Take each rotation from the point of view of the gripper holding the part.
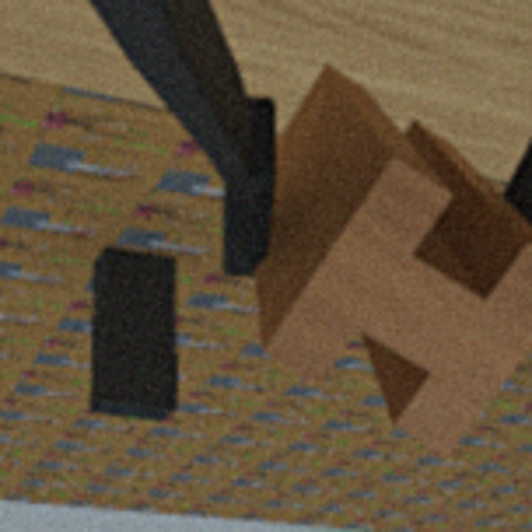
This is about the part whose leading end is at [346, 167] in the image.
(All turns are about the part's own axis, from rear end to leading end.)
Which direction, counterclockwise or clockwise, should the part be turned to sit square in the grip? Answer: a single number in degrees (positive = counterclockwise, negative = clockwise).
+31
